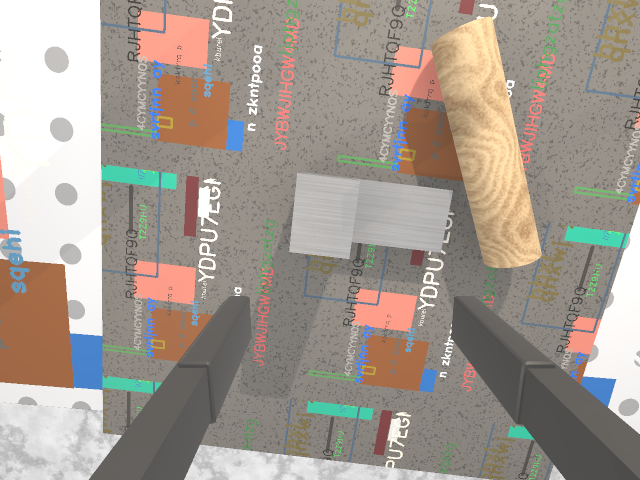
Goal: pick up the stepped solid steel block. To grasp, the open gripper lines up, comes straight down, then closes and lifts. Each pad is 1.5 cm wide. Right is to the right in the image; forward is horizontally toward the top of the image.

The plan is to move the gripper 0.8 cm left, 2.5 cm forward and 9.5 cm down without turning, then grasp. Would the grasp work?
Yes

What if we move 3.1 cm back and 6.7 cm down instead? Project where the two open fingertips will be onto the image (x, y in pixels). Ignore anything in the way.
(277, 316) and (405, 316)

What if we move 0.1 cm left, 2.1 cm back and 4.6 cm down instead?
(269, 316) and (413, 315)

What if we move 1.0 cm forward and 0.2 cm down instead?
(251, 291) and (451, 291)

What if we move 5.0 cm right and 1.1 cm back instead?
(381, 344) and (581, 344)
